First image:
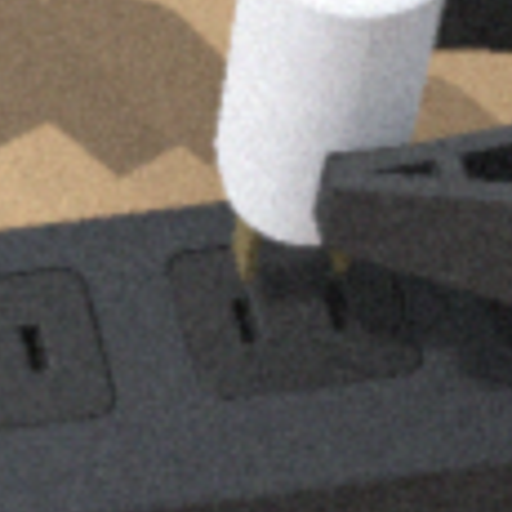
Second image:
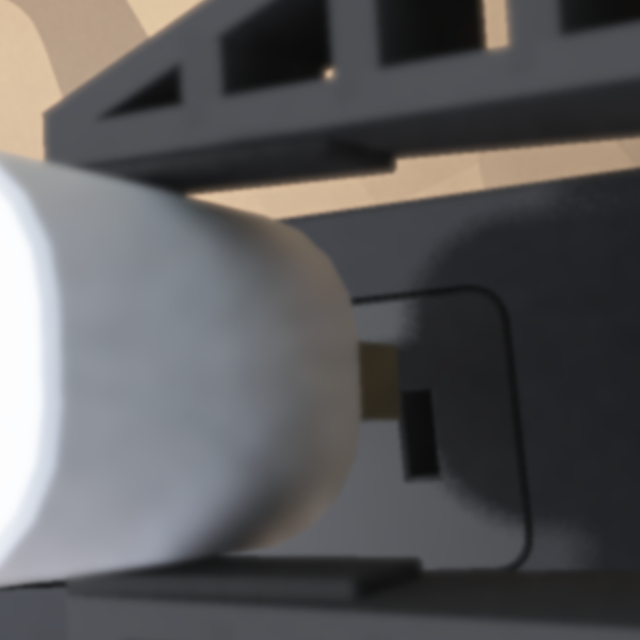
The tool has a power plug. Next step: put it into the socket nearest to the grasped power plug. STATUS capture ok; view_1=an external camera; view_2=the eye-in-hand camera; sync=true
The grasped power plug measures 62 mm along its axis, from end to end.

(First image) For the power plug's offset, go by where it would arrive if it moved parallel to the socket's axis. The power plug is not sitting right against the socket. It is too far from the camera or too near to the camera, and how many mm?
Too far from the camera, by 4.4 mm.

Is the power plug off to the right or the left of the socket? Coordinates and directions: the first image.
It's off to the left.

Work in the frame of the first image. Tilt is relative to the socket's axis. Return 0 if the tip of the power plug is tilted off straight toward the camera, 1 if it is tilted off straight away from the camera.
0

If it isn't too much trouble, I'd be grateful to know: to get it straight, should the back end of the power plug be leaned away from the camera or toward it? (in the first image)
Toward

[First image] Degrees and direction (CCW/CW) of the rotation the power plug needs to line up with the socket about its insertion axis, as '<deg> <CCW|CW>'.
2 CCW

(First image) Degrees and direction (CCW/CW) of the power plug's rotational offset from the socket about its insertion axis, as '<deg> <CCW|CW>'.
2 CW
